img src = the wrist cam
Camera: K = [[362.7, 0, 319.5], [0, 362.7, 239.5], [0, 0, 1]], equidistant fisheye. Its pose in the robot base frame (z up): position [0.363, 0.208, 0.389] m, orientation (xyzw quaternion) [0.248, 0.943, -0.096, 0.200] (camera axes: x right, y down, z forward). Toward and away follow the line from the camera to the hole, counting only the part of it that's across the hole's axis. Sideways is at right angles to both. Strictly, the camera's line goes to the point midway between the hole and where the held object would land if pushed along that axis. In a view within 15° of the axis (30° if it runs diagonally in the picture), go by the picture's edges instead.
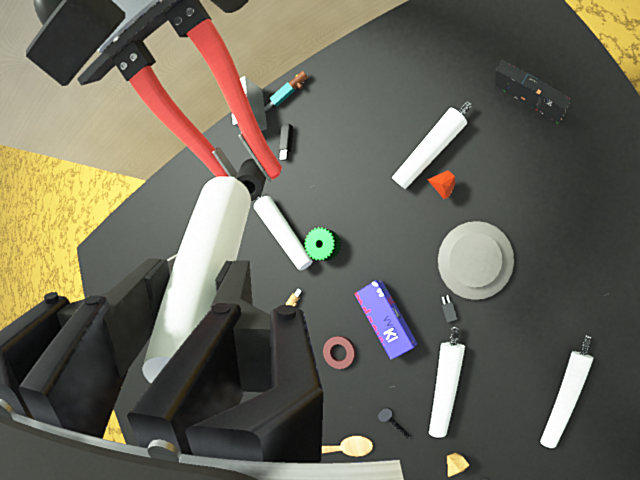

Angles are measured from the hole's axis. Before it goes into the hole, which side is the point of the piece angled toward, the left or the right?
It's angled toward the left.

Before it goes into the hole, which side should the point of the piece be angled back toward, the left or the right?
It should be angled back toward the right.

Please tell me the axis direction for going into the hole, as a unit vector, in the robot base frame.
[0.00, -0.72, -0.70]

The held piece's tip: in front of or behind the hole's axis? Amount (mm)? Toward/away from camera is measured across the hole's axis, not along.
0.1 mm in front

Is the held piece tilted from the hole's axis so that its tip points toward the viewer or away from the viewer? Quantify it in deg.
1 degree away

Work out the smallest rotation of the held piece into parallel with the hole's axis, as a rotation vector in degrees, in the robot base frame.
[2, 2, -2]

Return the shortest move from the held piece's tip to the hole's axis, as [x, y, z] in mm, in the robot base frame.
[-3.9, 5.7, -5.9]
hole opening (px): (247, 188)
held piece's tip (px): (231, 183)
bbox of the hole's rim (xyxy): [239, 180, 255, 195]
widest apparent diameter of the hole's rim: 16 px
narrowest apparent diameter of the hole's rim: 14 px
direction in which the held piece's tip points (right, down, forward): [-0.07, -0.56, 0.83]
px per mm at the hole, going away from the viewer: 1.6
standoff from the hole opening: 2.1 mm
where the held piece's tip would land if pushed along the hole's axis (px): (232, 181)
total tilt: 3 degrees
